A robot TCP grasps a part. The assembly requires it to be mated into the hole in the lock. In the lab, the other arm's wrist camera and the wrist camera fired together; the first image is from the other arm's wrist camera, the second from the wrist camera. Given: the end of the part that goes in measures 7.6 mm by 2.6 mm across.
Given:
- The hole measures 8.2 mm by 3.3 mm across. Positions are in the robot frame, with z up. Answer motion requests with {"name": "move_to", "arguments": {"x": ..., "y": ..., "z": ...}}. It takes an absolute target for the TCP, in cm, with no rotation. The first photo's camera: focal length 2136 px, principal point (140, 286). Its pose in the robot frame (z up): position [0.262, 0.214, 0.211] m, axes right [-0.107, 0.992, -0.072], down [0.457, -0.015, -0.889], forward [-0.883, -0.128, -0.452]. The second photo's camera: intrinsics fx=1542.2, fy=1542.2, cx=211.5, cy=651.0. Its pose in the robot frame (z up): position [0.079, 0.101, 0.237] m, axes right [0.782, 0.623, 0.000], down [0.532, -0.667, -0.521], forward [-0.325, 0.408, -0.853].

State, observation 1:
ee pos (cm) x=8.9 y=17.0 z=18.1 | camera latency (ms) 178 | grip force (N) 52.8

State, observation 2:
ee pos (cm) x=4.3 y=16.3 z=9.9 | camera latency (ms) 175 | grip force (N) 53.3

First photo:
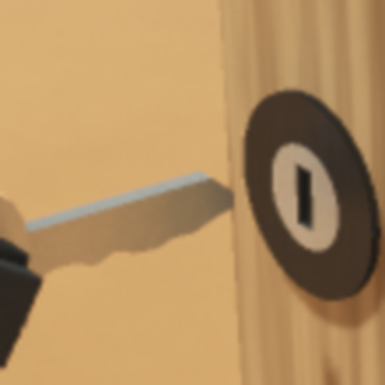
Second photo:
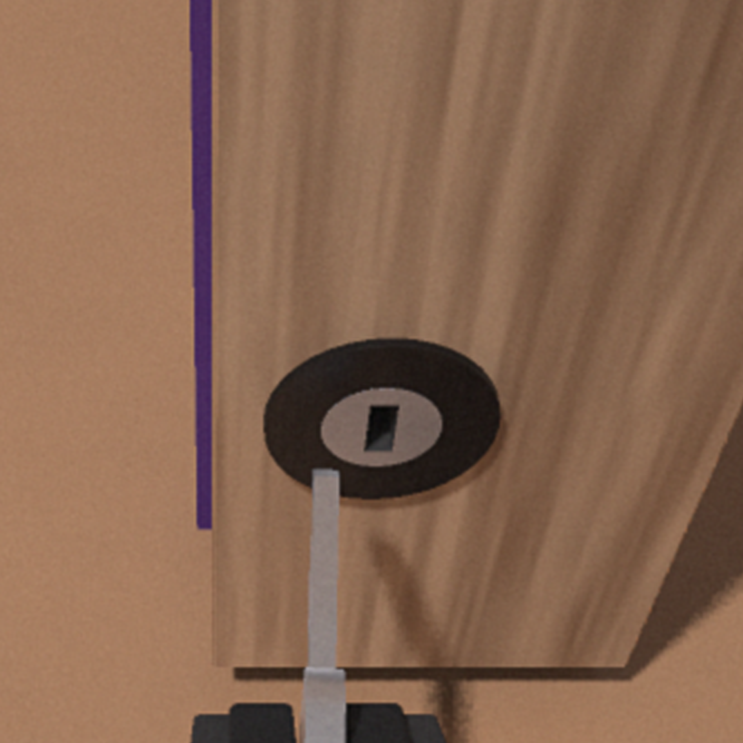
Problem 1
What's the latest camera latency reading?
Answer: 175 ms

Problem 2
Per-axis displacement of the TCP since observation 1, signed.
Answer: x=-4.6 y=-0.7 z=-8.2

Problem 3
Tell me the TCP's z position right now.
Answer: 9.9 cm
